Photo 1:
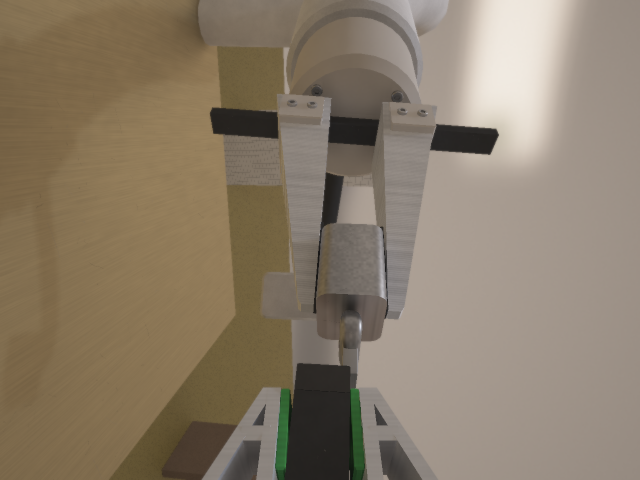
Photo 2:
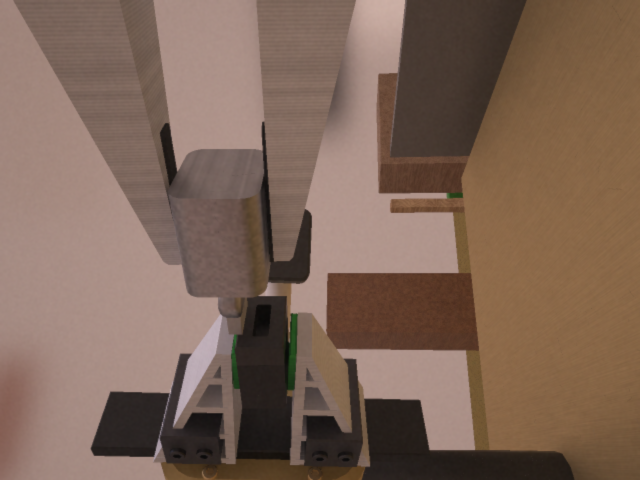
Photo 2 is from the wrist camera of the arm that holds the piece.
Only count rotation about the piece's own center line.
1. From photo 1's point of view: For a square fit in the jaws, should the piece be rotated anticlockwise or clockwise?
Clockwise
